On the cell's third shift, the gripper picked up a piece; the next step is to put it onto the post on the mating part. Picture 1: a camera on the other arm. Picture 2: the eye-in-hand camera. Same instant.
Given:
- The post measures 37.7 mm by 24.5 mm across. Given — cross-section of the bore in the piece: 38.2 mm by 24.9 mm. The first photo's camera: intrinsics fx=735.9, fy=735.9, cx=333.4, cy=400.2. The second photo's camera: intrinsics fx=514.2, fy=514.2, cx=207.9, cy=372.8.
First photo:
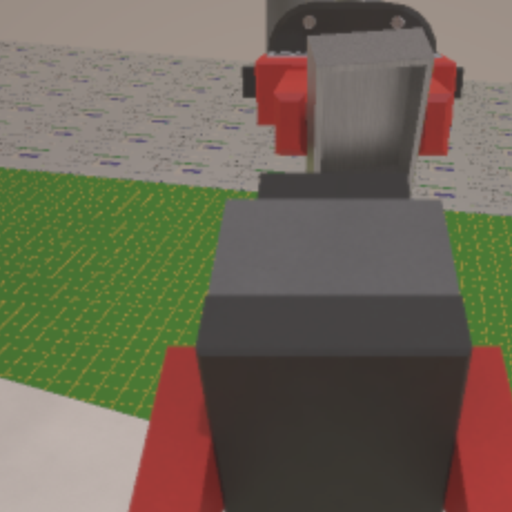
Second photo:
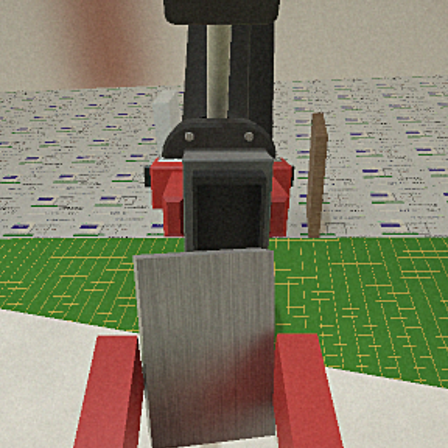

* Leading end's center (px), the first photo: x=369, y=136
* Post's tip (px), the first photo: x=333, y=266
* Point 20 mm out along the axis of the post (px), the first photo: x=333, y=208
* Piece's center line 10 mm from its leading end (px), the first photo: x=361, y=112
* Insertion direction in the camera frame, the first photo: [0.00, 0.72, -0.70]
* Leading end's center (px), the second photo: x=200, y=341
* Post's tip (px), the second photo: x=228, y=234
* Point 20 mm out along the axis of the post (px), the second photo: x=230, y=250
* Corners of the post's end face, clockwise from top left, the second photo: x=192, y=176, x=266, y=176, x=261, y=286, x=193, y=286
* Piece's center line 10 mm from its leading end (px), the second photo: x=209, y=351
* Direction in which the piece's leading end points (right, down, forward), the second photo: [-0.20, -0.28, 0.94]
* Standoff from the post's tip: 68.5 mm
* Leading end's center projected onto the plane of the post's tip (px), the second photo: x=202, y=258
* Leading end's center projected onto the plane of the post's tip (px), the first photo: x=381, y=302

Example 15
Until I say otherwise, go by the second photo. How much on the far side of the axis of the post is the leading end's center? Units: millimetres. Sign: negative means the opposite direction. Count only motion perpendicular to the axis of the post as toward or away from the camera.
7.7

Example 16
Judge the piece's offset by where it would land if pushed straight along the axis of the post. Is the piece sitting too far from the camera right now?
Yes

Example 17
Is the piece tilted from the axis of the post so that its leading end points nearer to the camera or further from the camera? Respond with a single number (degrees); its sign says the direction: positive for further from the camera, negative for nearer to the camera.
12

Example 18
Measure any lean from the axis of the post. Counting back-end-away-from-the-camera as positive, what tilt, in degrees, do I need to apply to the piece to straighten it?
12 degrees

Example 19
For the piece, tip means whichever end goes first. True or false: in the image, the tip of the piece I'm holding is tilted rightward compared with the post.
False

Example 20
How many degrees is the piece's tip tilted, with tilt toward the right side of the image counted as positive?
-12°

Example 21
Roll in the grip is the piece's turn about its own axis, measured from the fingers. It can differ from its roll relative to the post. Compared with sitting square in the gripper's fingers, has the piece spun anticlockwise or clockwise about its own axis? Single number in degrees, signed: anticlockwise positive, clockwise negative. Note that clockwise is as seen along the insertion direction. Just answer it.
2

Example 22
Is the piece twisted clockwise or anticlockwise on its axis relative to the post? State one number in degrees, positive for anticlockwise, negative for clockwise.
1

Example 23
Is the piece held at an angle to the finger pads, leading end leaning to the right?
No

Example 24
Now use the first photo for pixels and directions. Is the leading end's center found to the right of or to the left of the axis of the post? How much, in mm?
Right, 8.7 mm
